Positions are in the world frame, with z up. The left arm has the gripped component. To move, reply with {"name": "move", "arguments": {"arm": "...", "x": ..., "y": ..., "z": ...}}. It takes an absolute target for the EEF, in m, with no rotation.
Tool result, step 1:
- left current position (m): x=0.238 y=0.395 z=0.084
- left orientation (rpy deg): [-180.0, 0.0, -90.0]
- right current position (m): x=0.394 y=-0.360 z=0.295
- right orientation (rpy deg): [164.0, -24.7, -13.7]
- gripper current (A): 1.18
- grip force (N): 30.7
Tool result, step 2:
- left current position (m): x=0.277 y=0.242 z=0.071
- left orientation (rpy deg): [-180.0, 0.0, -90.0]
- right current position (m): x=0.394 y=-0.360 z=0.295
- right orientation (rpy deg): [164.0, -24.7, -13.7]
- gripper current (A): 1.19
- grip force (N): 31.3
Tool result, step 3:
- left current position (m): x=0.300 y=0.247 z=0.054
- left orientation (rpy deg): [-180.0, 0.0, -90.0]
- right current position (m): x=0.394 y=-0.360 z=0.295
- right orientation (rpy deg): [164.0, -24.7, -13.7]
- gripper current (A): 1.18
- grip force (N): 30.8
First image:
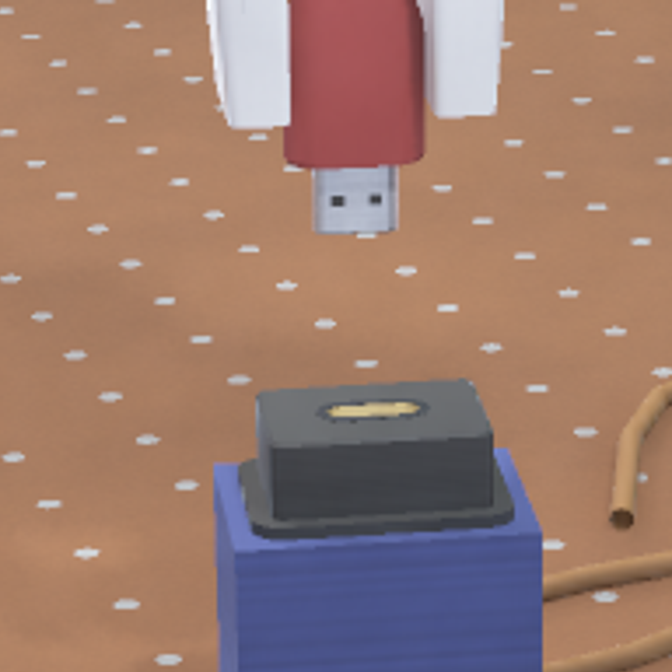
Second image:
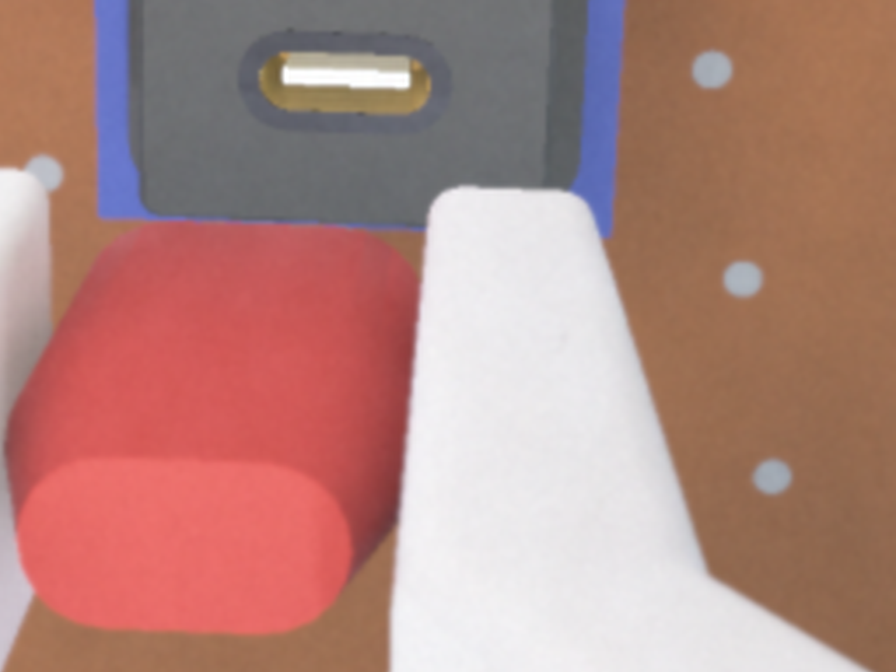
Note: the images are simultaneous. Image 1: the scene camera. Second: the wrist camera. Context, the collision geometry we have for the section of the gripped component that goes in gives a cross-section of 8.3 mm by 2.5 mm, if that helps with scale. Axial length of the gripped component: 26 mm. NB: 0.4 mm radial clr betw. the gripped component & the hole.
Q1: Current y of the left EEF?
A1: 0.247 m
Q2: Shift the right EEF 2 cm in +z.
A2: {"name": "move", "arguments": {"arm": "right", "x": 0.394, "y": -0.360, "z": 0.315}}
